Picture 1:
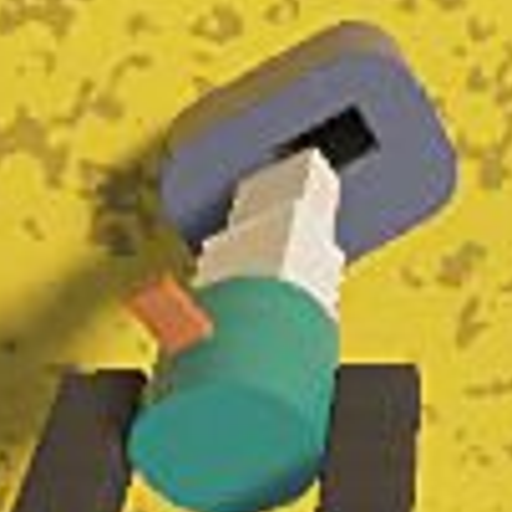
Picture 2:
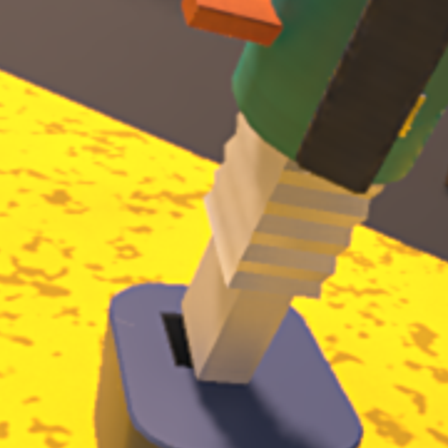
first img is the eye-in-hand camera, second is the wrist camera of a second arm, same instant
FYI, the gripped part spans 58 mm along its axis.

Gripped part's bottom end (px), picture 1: (290, 180)
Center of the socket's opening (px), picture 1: (326, 148)
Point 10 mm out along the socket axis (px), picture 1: (331, 170)
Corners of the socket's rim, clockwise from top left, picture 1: (275, 150), (354, 106), (377, 146), (299, 189)
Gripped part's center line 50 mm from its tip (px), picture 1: (238, 407)
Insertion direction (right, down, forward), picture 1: [-0.19, -0.36, 0.91]
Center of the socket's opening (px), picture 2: (196, 339)
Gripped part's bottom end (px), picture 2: (212, 344)
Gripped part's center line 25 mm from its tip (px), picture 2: (280, 205)
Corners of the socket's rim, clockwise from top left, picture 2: (163, 314), (212, 316), (231, 367), (178, 365)
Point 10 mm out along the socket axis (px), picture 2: (207, 278)
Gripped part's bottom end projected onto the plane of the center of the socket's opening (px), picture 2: (208, 365)
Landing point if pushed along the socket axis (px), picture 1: (289, 172)
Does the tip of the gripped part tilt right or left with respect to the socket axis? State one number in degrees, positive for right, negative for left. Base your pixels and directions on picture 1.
12
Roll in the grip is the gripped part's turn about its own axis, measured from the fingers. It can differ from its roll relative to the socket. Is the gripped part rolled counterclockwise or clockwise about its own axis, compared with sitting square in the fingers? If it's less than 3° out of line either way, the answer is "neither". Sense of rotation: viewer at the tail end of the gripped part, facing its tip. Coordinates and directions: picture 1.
Counterclockwise
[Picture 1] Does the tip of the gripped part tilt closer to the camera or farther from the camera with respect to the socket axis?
Closer
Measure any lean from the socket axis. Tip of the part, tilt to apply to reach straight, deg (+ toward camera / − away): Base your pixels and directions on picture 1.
-12°
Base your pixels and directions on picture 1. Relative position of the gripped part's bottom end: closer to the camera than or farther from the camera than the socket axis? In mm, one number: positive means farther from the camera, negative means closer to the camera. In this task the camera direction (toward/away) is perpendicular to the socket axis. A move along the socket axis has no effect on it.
3
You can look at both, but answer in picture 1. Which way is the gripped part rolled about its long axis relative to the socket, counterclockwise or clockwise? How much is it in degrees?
Counterclockwise, 3°
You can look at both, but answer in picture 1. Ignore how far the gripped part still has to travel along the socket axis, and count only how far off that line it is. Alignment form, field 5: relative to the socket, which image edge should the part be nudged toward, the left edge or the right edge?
Right edge
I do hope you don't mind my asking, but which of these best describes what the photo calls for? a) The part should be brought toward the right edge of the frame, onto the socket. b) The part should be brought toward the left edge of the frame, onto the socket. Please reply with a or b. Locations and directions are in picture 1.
a
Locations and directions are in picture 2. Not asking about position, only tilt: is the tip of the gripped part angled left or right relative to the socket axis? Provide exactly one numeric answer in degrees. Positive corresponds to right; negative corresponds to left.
-11
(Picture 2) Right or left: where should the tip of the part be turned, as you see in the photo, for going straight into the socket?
right
